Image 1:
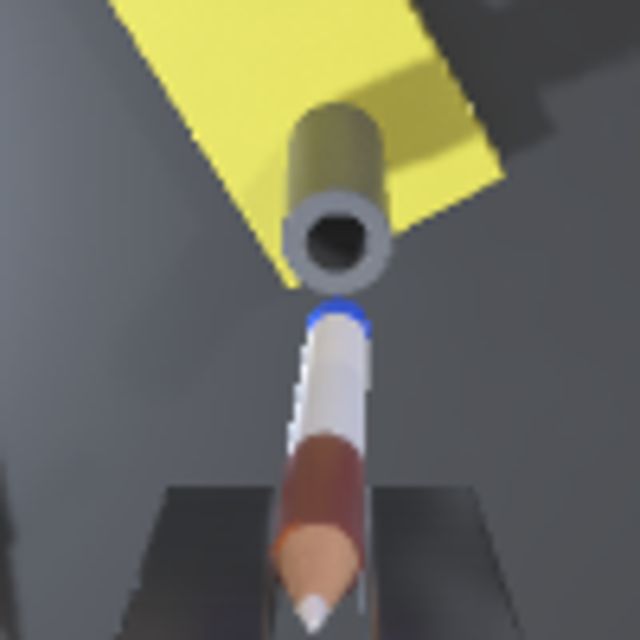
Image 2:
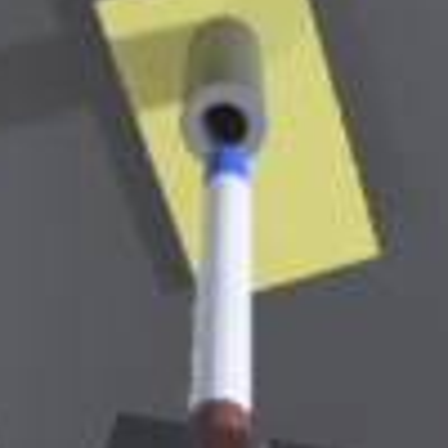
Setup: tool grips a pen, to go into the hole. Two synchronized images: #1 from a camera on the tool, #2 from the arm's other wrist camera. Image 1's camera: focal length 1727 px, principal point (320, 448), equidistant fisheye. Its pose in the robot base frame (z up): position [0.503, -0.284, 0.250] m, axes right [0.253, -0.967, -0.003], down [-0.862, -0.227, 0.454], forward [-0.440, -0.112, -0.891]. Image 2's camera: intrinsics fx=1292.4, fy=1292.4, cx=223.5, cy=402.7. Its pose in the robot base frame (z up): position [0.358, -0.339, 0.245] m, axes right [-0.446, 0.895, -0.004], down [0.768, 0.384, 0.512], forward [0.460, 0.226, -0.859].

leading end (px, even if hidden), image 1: (338, 325)
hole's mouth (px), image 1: (337, 243)
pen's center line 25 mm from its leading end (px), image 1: (333, 374)
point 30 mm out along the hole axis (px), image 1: (339, 328)
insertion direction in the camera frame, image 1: [0.00, -0.45, 0.89]
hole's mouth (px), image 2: (223, 126)
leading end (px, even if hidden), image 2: (226, 162)
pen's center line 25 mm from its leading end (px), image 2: (224, 253)
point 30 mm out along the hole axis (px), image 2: (222, 190)
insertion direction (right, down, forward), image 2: [0.00, -0.51, 0.86]
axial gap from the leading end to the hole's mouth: 24 mm
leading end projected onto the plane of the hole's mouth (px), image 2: (226, 114)
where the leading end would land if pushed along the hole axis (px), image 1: (337, 258)
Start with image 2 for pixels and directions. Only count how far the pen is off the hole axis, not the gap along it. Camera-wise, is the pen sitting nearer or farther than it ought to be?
nearer
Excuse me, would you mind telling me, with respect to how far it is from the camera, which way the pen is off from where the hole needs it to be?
Too near the camera
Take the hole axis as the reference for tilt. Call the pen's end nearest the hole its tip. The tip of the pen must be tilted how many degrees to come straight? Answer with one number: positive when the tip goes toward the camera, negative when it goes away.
-10°
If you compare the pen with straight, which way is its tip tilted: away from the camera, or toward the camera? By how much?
Toward the camera, 10 degrees
